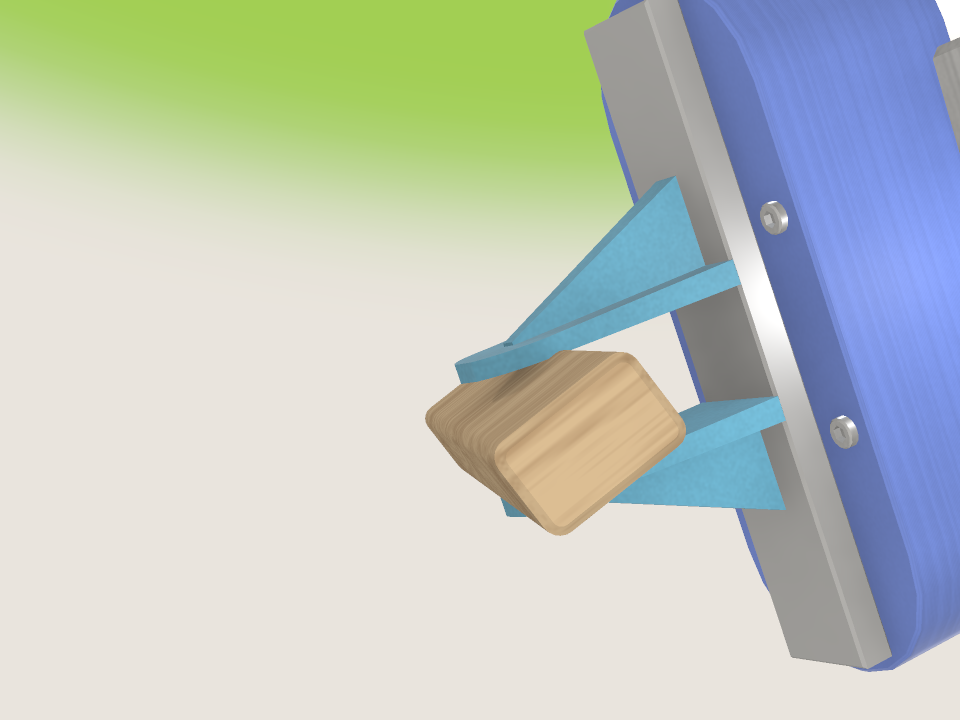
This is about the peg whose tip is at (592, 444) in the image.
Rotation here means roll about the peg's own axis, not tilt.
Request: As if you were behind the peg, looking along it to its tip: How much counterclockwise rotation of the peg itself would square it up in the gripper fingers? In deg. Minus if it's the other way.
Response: 19
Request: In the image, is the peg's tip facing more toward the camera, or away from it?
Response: toward
